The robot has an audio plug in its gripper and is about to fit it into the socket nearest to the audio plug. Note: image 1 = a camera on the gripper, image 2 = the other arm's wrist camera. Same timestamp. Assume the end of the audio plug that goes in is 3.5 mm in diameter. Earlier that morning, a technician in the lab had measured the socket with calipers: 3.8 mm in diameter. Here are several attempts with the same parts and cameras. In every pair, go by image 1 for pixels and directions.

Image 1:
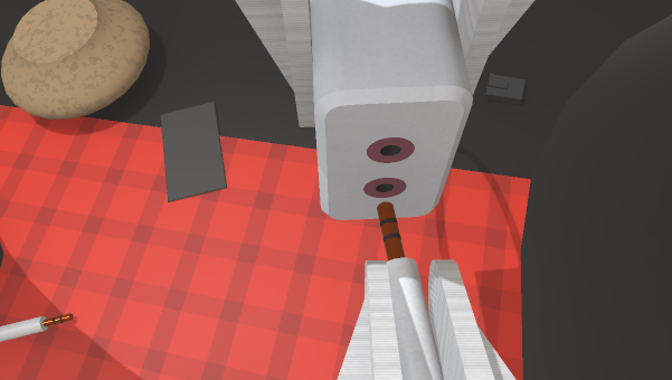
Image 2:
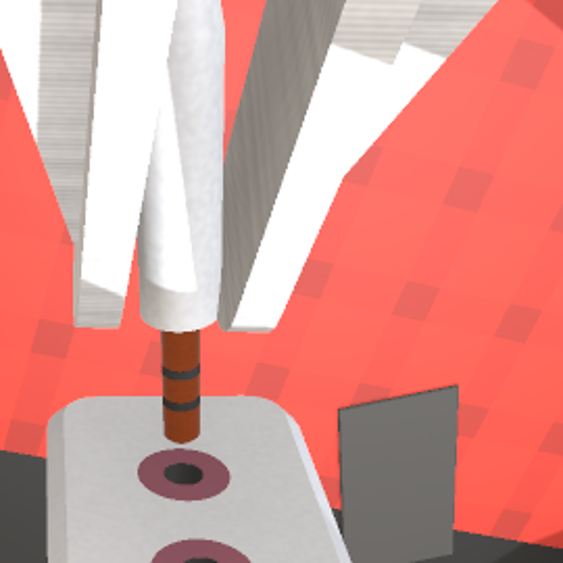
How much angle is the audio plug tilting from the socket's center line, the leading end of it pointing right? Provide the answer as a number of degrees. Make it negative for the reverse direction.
-6
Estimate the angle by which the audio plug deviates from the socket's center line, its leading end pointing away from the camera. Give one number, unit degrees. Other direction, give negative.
5
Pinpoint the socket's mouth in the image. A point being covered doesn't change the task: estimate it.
(384, 187)
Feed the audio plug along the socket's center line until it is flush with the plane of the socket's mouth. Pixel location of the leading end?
(383, 195)
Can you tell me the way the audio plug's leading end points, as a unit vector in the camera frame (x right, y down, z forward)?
[-0.12, -0.81, 0.57]

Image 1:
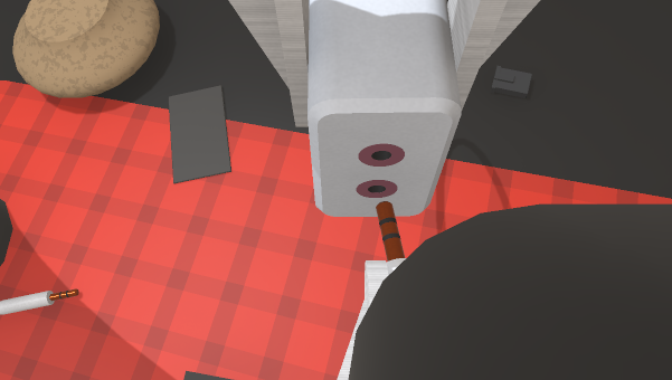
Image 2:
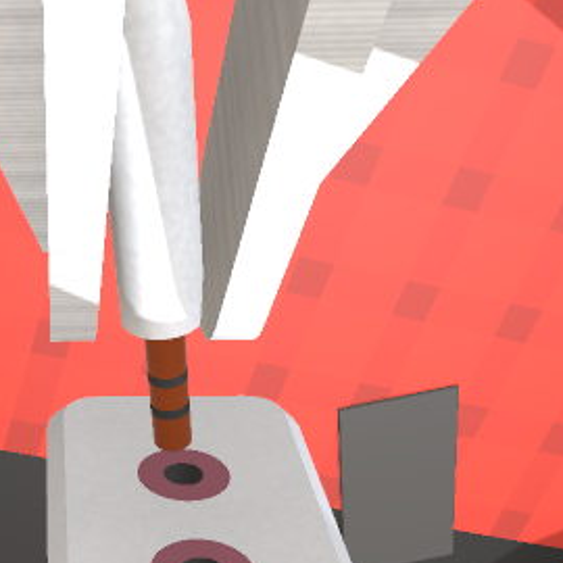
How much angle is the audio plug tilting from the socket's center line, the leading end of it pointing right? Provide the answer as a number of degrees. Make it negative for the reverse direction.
-8
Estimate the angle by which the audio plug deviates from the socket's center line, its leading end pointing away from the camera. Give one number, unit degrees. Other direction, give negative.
6
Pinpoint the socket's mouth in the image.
(376, 189)
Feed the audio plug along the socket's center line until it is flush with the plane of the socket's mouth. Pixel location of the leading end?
(382, 188)
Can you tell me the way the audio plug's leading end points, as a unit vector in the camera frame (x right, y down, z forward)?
[-0.13, -0.82, 0.56]

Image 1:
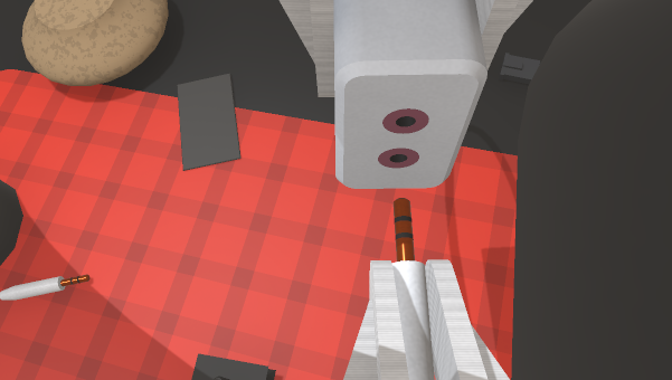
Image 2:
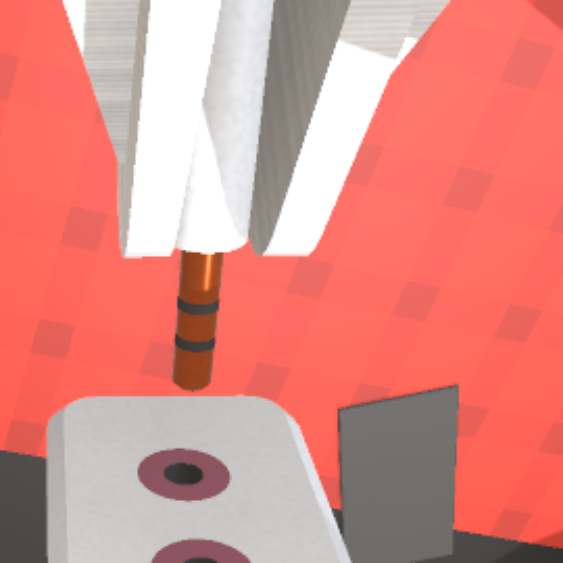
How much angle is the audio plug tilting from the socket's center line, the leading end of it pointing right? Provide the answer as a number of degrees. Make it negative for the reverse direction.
0
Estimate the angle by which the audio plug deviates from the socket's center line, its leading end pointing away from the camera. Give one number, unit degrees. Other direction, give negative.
0
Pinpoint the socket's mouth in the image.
(398, 158)
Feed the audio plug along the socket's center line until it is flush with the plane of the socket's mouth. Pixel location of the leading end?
(398, 158)
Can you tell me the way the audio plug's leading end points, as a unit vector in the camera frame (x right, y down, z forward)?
[0.00, -0.89, 0.46]
